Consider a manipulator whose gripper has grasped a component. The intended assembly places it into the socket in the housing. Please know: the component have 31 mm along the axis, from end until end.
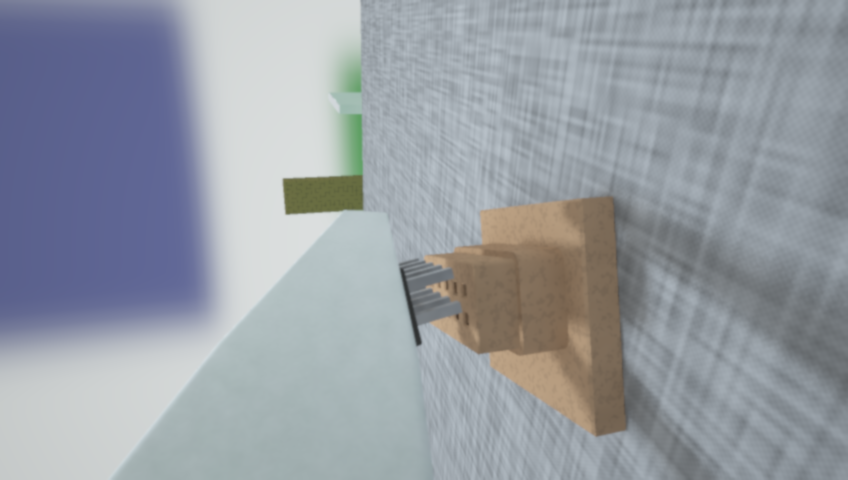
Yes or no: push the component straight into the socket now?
No. Tilt the component's back end 10 deg up in the image and 3 deg closer to the camera, pivoting on its leading end. Move the component 4.9 mm down in the image and 25.0 mm farther from the camera. Then push it straight in.
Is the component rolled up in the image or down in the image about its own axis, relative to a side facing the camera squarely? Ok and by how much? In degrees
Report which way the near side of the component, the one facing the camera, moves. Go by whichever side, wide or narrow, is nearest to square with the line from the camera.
Down, 11 deg
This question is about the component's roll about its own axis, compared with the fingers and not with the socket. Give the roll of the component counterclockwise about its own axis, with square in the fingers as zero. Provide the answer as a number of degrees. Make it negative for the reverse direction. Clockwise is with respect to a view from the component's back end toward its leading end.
29
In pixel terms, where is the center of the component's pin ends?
(436, 281)
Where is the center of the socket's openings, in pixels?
(446, 297)
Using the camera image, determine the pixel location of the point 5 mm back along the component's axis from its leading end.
(418, 286)
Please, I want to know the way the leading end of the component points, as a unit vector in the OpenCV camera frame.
[0.94, -0.25, 0.22]
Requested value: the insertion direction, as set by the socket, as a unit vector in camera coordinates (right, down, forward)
[0.96, -0.08, 0.26]
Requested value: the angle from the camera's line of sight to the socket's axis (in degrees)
72 deg
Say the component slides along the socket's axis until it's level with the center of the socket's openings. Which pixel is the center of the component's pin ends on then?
(473, 277)
